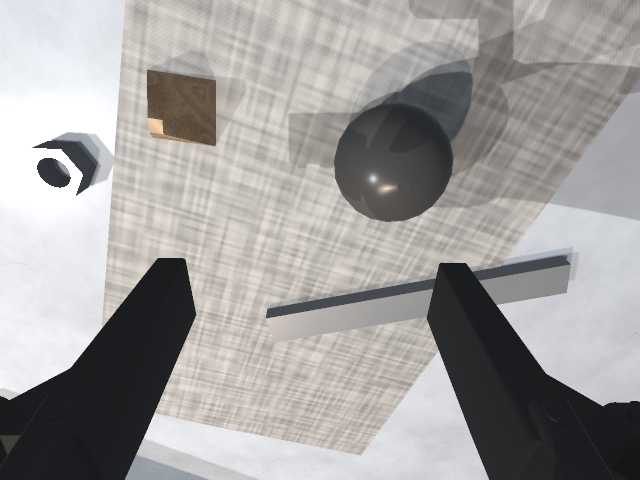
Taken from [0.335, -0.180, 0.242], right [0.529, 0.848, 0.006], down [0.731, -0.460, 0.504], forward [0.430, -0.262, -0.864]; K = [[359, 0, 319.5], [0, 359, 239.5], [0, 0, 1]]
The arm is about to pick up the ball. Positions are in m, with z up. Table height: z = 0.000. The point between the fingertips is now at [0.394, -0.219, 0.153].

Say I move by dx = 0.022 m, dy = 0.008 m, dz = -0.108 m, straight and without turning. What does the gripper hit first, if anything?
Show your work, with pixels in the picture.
Path of the gripper's tip: [312, 290] to [346, 196]
Height above the table: 0.153 m to 0.045 m
After 0.088 m, a finger hits the ball at [416, 190].
Answer: The ball

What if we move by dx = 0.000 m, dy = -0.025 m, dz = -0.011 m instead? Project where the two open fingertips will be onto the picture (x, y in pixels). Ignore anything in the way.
[148, 299] and [360, 302]

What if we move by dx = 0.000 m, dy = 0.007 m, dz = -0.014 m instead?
[218, 255] and [439, 259]

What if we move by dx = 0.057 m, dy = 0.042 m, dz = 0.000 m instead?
[392, 347] and [606, 349]

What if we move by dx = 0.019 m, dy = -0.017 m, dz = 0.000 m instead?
[191, 344] and [409, 347]

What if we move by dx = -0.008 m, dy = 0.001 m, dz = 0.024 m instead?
[141, 326] and [451, 330]

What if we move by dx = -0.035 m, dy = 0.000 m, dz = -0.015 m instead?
[128, 182] and [375, 187]

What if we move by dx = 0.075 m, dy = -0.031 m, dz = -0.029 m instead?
[265, 380] and [417, 382]
